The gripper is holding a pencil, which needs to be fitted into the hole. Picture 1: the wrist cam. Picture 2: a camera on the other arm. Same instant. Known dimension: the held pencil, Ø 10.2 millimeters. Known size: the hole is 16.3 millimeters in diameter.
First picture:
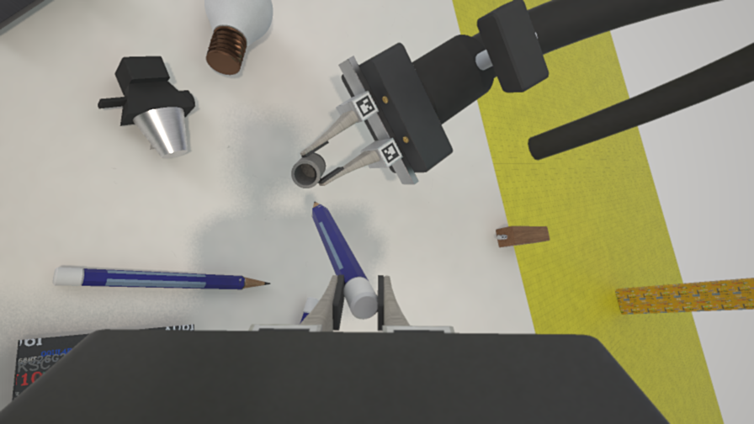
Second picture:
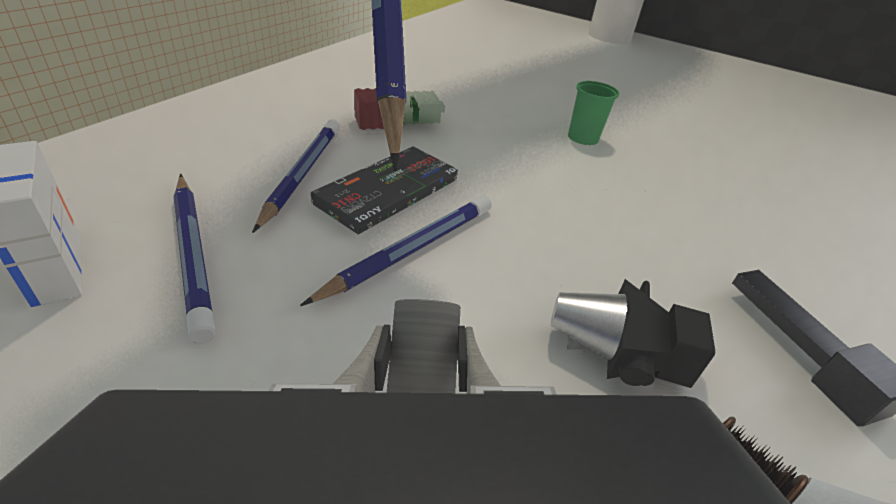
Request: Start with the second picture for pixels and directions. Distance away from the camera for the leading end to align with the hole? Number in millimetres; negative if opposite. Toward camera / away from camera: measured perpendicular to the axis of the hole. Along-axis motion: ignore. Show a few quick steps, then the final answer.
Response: The second picture: leading end at [395, 171], hole at [428, 303]
The first picture: leading end at [314, 202], hole at [305, 174]
Let g be the gap along the axis, d the offset away from the second picture's camera, and s the offset to the right in the second picture
s ≈ -14.1 mm
In the second picture it looks 41.8 mm out along the axis: 0.99 g - 0.12 d - 0.01 s = 41.8
In the first picture it looks 10.2 mm out along the axis: 0.28 g + 0.92 d - 0.28 s = 10.2
Solving: g = 41.4 mm, d = -5.8 mm
Answer: +5.8
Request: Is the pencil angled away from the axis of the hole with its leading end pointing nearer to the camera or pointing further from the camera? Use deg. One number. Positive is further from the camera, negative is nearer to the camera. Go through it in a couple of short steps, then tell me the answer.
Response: Leading end at [395, 171]
50 mm back along its center line: [387, 15]
If it were straight, that would be at [409, 36]
The difference has a component of 23.3 px nearer to the camera
At about 1.99 px/mm, that's 23.3 / 1.99 = 11.7 mm
Its tail end leans asin(11.7 / 50) = 14° that way, so its leading end points further from the camera
Answer: +14
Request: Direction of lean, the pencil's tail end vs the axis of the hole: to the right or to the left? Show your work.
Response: Leading end at [395, 171]
50 mm back along its center line: [387, 15]
If it were straight, that would be at [409, 36]
The difference has a component of 21.1 px to the left
At about 3.01 px/mm, that's 21.1 / 3.01 = 7.0 mm
Its tail end leans asin(7.0 / 50) = 8° that way, so its leading end points to the right
Answer: left
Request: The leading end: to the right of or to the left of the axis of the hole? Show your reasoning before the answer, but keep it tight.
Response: Leading end at [395, 171], hole at [428, 303]
Gap along the axis ≈ 41.4 mm
Pushed straight in, it lands at [383, 297]
Its miss has a component of 45.3 px to the left
Scale that way ≈ 3.22 px/mm
Offset = 45.3 / 3.22 = 14.1 mm
Answer: left
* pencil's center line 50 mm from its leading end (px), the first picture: [327, 227]
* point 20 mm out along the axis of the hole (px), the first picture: [300, 181]
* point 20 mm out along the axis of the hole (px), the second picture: [432, 243]
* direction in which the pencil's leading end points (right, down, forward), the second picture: [0.05, 1.00, 0.02]
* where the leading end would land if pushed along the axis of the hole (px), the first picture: [323, 186]
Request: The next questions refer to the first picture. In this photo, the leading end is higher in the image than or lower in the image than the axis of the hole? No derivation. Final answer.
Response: lower
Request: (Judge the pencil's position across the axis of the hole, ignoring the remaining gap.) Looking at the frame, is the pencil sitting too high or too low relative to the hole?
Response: Too low
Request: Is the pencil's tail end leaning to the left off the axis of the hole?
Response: no
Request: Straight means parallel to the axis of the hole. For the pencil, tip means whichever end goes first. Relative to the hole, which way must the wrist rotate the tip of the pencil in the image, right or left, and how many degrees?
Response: Right, 16 degrees
